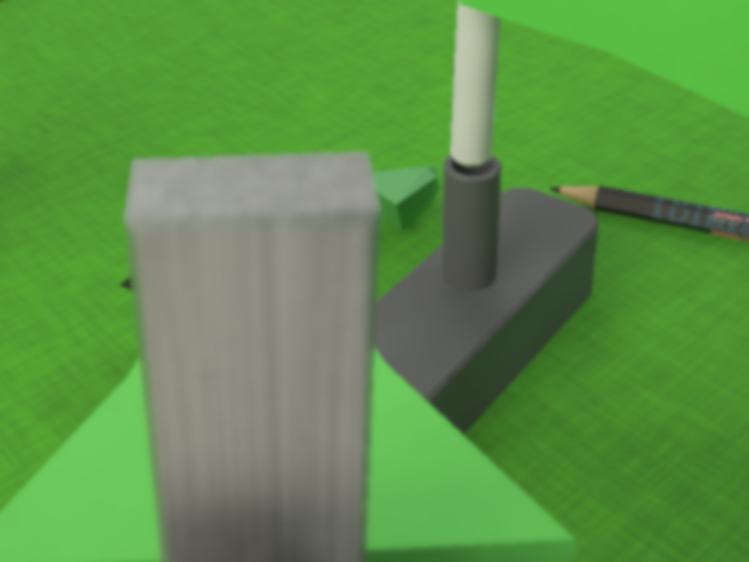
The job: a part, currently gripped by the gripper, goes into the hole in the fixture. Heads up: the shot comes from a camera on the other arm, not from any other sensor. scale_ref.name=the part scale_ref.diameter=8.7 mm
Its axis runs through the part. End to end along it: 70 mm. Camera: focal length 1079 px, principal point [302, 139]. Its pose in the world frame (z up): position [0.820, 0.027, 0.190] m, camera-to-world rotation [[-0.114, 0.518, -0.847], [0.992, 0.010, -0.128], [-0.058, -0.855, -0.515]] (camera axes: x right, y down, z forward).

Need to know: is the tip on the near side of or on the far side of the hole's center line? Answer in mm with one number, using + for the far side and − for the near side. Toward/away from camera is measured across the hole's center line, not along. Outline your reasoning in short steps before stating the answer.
Tip at [470, 159], hole at [472, 163]
Gap along the axis ≈ 7.9 mm
Pushed straight in, it lands at [470, 189]
Its miss has a component of 25.7 px to the near side
Scale that way ≈ 2.44 px/mm
Offset = 25.7 / 2.44 = 10.5 mm
So: -10.5
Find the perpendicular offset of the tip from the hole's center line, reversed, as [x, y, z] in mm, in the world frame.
[-10.5, 0.7, 0.0]
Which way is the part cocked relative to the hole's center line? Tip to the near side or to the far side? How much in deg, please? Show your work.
If it were straight, the part would be seen about 58° from end-on
It's seen about 58° from end-on
Its rear end leans 58 - 58 = 0°
So: 0 degrees
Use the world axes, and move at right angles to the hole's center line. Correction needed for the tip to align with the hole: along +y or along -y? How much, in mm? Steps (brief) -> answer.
Move right ≈ 0.3 mm, along [0.03, 1.00, 0.00]
Move to the far side ≈ 10.6 mm, along [-1.00, 0.03, 0.00]
y: 0.3 × 1.0 + 10.6 × 0.03 = 0.6 mm
So: 0.6 mm +y
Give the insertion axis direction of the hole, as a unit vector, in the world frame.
[0.00, 0.00, -1.00]
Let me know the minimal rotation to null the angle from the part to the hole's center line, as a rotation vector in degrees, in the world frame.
[2, 0, 0]
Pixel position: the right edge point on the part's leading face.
[484, 160]
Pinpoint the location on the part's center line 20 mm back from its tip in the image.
[475, 77]
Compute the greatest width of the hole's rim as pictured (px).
42
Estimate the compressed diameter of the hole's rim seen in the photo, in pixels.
22
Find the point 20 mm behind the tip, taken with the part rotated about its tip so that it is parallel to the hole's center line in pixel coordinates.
[473, 77]
